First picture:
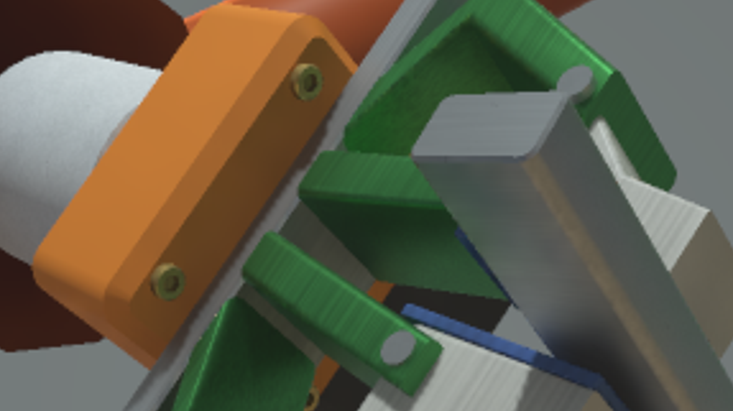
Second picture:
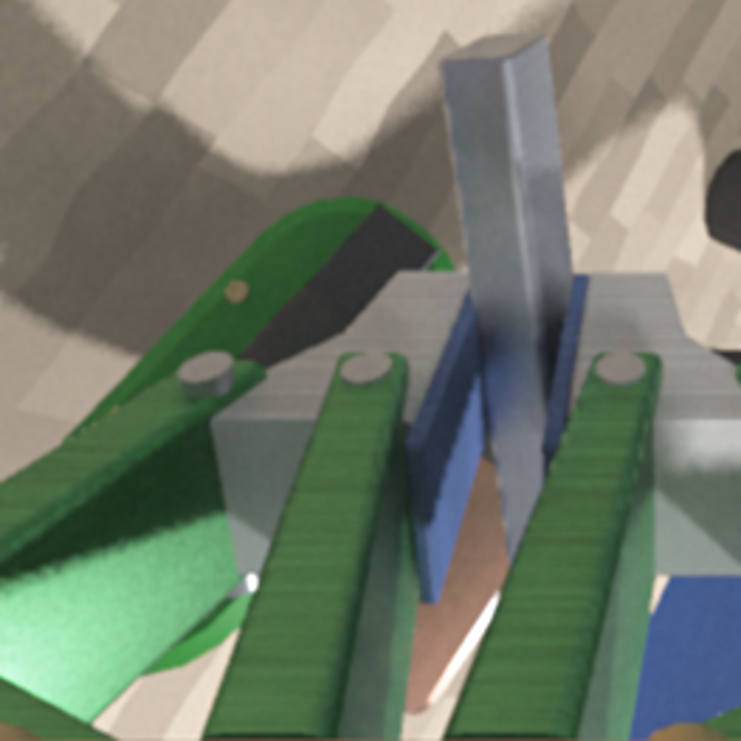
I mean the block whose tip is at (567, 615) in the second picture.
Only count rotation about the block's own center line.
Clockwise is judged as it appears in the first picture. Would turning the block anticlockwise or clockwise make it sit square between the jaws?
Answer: clockwise
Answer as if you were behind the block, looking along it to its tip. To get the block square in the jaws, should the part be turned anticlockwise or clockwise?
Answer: anticlockwise
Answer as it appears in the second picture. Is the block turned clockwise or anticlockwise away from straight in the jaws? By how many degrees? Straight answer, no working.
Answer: 9 degrees clockwise
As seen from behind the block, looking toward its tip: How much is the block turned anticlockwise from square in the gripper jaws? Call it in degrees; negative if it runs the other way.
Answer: -9
